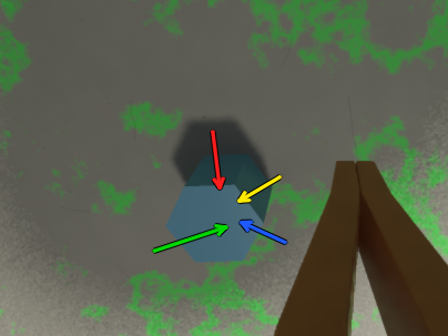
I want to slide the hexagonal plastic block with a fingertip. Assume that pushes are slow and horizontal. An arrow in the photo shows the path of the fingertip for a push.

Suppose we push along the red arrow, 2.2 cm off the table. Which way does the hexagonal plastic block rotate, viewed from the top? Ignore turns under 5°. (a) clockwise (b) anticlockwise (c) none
c

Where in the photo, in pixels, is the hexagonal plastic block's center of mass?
[223, 205]

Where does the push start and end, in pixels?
From [212, 131] to [219, 187]
